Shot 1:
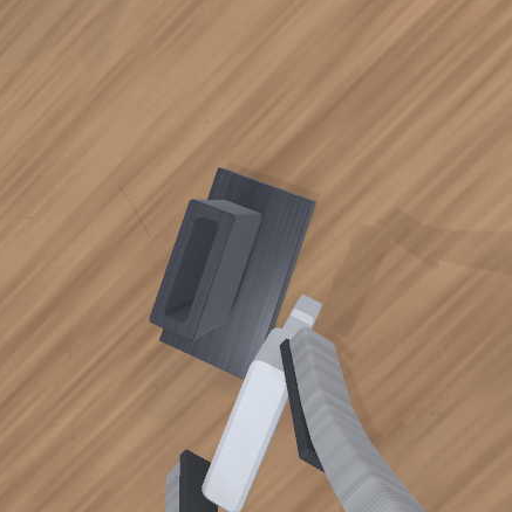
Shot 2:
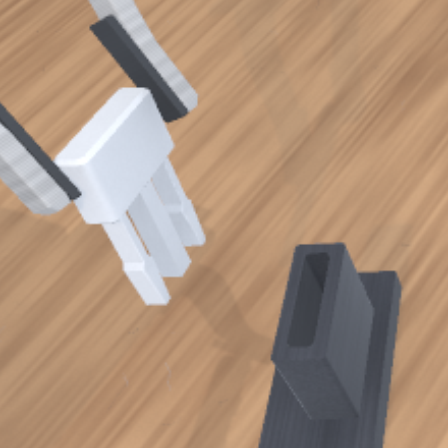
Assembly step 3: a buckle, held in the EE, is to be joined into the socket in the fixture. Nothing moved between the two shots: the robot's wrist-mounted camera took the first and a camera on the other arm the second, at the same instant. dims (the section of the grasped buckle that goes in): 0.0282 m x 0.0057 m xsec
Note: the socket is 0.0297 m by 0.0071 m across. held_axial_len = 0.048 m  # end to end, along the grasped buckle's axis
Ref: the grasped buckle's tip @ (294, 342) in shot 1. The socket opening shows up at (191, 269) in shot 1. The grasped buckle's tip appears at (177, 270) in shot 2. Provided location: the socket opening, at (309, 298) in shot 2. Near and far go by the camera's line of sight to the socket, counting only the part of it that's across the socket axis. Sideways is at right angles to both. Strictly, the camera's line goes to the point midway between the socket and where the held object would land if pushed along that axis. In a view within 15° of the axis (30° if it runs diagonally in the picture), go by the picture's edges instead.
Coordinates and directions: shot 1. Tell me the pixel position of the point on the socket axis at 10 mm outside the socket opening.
(180, 272)
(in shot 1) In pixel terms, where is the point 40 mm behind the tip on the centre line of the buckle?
(254, 421)
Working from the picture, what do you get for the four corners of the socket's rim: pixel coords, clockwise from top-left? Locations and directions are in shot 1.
(197, 214), (220, 223), (185, 324), (162, 314)
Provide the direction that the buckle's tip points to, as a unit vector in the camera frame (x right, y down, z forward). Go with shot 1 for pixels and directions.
[0.34, -0.07, 0.94]
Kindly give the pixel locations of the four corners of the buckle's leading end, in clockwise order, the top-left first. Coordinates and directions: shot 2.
(187, 239), (206, 238), (166, 304), (145, 304)
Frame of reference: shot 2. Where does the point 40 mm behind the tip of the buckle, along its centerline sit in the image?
(115, 147)
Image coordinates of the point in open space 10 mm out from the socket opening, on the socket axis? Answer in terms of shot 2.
(298, 277)
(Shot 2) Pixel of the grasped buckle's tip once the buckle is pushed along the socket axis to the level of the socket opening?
(189, 286)
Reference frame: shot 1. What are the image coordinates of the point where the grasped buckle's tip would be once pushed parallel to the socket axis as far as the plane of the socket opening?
(299, 337)
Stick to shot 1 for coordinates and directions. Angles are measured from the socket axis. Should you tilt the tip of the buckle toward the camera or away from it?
away
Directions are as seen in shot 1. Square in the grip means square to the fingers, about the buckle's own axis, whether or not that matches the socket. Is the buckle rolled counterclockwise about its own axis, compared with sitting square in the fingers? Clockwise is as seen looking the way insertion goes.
Yes
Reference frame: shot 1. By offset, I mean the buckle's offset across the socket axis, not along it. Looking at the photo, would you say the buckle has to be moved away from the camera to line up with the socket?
Yes
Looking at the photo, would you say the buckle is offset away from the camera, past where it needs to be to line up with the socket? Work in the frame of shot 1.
No
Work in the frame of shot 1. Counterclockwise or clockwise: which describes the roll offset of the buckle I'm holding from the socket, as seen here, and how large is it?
Clockwise, 5°.
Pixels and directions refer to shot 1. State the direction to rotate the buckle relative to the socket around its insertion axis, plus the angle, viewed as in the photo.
counterclockwise, 5°
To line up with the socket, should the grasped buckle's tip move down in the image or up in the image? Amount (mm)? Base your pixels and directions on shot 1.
Up, 28.9 mm
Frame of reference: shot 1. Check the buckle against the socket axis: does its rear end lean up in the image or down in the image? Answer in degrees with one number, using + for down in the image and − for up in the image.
10
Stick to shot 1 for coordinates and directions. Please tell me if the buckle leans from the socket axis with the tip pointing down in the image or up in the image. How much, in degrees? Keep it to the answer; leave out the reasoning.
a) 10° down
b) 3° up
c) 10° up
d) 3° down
c
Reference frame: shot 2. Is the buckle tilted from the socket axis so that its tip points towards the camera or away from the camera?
Towards
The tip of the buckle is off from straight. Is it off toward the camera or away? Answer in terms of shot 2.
toward
